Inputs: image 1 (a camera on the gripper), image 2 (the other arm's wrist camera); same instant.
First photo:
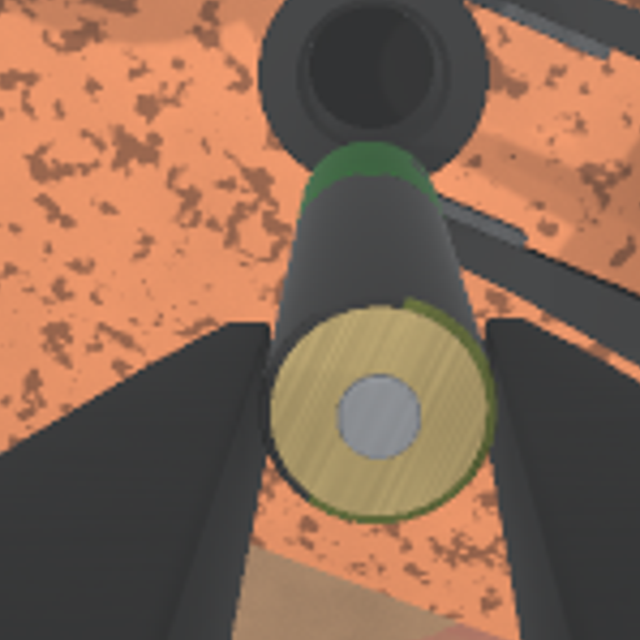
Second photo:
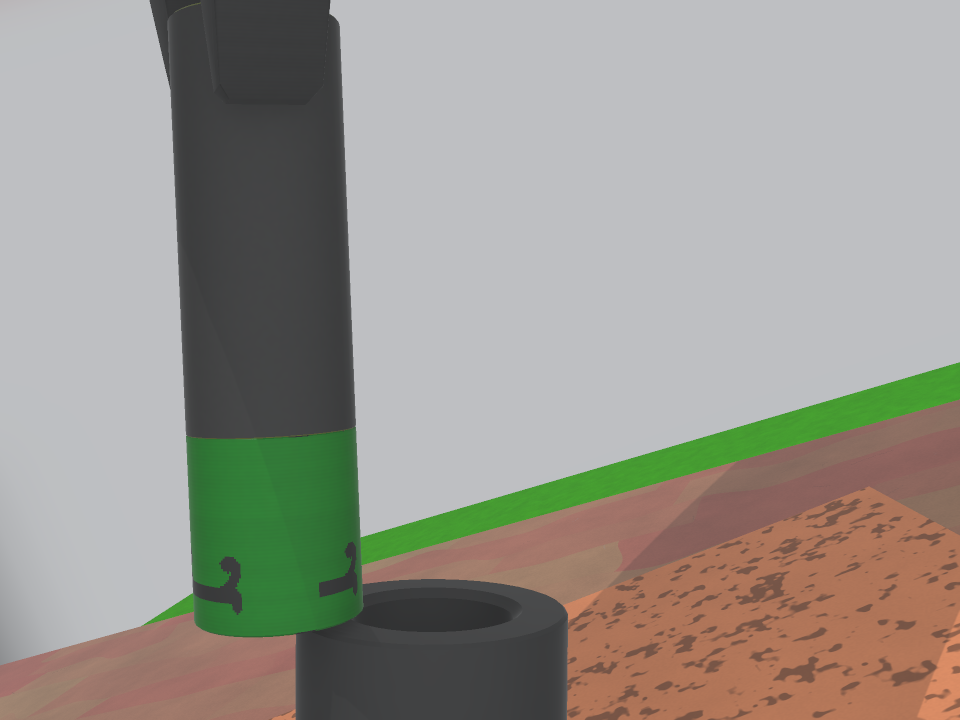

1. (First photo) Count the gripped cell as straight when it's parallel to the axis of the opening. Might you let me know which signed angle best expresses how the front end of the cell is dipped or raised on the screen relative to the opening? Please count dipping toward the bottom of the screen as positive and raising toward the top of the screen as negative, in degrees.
-3°
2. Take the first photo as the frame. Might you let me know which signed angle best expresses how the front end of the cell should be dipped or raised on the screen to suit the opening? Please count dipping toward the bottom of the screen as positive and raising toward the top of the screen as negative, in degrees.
+3°
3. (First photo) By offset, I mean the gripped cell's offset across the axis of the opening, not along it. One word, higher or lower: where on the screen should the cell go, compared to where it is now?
higher
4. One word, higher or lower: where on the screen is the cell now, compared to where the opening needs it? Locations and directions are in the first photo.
lower
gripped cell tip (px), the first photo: (369, 207)
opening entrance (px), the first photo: (374, 75)
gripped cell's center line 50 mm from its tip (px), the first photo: (375, 341)
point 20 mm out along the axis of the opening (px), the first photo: (377, 88)
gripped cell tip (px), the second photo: (280, 615)
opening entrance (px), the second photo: (432, 607)
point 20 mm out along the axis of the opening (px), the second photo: (434, 436)
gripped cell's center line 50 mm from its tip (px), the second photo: (260, 160)
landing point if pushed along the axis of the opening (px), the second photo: (280, 620)
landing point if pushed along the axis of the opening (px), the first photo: (369, 206)
